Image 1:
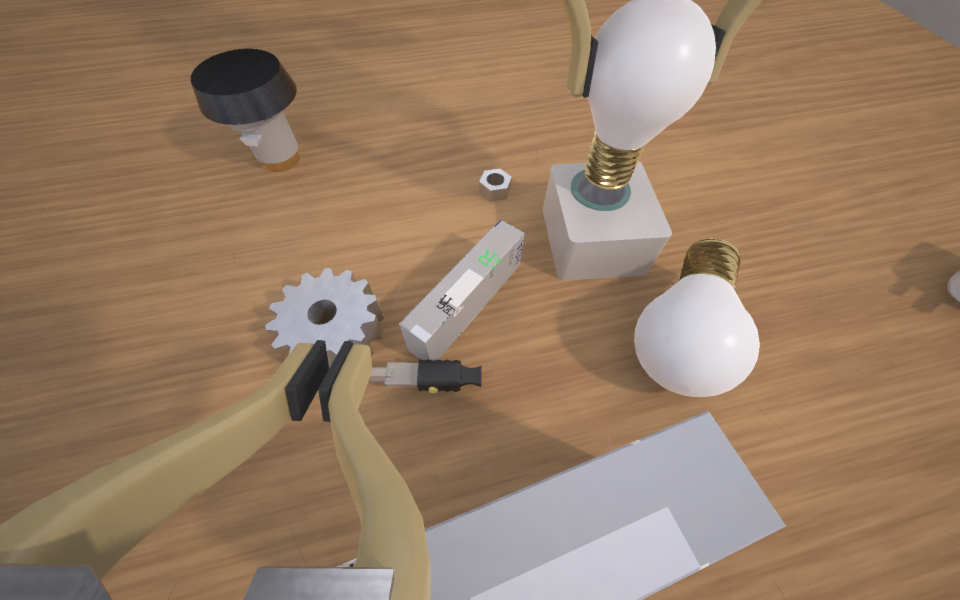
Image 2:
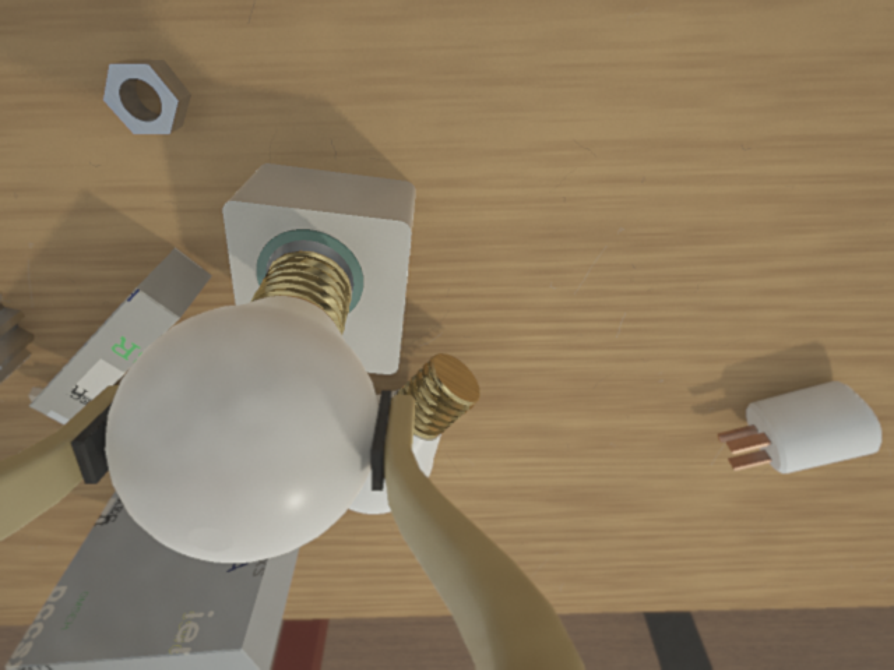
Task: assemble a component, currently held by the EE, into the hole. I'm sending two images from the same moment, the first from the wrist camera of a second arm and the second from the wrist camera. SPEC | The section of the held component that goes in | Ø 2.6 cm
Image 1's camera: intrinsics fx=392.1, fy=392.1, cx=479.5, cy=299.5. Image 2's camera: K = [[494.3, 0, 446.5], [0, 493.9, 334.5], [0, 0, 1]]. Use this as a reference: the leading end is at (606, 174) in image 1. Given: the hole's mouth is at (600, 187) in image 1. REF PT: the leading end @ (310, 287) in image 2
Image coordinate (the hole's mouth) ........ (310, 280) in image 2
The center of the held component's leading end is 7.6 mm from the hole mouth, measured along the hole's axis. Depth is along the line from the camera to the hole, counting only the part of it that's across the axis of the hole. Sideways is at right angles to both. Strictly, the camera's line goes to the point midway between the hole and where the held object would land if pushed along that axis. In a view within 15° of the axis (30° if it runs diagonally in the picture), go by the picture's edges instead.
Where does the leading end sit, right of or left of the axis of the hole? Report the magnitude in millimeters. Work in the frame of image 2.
Right, 1 mm
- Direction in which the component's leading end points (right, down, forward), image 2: [-0.02, -0.59, 0.81]
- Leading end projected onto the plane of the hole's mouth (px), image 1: (602, 185)
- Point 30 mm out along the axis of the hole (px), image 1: (617, 141)
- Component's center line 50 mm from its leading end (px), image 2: (264, 404)
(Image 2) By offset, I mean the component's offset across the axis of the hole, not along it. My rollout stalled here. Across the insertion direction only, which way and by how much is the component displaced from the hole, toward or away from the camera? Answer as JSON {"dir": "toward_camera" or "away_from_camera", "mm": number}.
{"dir": "toward_camera", "mm": 2}
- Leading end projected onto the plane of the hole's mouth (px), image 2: (315, 275)
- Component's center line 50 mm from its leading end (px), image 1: (639, 84)
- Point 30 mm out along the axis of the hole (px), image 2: (286, 336)
